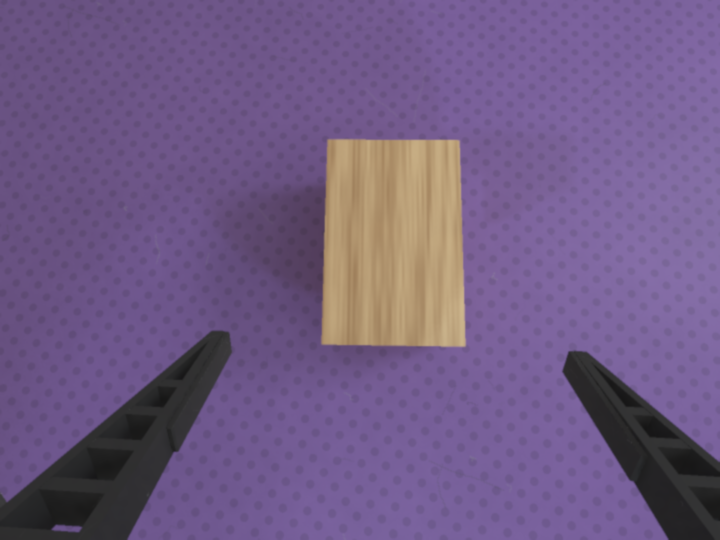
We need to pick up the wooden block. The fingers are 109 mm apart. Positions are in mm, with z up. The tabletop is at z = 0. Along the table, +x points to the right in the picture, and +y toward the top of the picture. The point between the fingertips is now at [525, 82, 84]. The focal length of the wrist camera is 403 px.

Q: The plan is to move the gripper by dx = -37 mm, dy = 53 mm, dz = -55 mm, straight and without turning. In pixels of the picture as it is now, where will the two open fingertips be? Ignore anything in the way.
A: [198, 230] and [422, 241]

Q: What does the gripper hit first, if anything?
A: The wooden block
